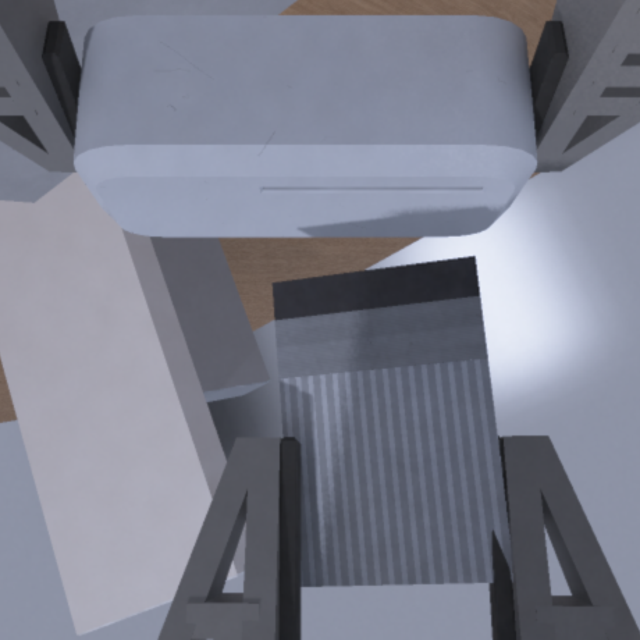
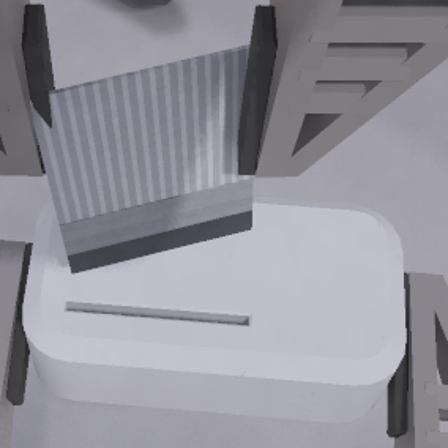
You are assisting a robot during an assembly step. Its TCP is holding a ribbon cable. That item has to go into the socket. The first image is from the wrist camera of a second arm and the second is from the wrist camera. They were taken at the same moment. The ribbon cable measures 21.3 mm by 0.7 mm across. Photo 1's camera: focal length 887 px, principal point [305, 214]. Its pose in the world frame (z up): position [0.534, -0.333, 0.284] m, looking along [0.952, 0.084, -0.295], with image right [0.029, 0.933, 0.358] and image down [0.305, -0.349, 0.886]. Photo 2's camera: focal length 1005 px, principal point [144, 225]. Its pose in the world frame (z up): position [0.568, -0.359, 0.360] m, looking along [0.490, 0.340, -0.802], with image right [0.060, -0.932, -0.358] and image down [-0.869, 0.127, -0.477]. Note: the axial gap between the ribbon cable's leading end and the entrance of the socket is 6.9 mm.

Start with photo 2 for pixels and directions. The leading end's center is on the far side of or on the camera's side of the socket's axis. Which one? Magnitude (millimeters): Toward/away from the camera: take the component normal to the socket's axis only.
far side, 4.8 mm
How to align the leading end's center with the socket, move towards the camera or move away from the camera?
towards
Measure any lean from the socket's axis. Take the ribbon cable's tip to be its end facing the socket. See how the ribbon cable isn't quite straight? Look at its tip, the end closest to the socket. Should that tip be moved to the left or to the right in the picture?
Left
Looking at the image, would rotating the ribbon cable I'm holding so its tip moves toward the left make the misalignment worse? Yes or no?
No
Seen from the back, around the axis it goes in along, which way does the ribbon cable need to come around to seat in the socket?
Clockwise
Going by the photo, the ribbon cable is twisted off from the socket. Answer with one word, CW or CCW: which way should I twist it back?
CW
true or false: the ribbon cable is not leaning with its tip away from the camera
true
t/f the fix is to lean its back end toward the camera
true
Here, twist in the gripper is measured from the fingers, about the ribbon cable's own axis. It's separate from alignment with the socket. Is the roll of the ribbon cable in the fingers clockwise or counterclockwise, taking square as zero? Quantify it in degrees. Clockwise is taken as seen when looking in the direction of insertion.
counterclockwise, 14°
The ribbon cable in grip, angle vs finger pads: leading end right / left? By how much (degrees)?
right, 4°
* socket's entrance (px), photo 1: [373, 190]
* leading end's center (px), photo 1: [370, 270]
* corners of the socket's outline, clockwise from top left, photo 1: [262, 188], [484, 188], [482, 192], [263, 192]
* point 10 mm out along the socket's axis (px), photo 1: [375, 289]
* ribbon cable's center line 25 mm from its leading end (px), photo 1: [395, 528]
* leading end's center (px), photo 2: [161, 249]
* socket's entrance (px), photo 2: [157, 312]
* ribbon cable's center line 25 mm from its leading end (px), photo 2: [146, 107]
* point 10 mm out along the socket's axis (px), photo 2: [157, 274]
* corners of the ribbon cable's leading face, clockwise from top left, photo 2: [72, 268], [248, 225], [250, 230], [73, 274]
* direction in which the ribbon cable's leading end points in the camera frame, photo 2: [0.07, 0.55, 0.83]
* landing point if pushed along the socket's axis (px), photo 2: [160, 275]
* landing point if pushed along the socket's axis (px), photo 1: [369, 206]
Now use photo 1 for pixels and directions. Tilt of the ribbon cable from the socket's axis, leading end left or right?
left
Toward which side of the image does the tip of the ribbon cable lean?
Left
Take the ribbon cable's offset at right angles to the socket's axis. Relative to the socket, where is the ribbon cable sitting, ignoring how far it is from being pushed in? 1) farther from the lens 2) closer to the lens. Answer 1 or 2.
1
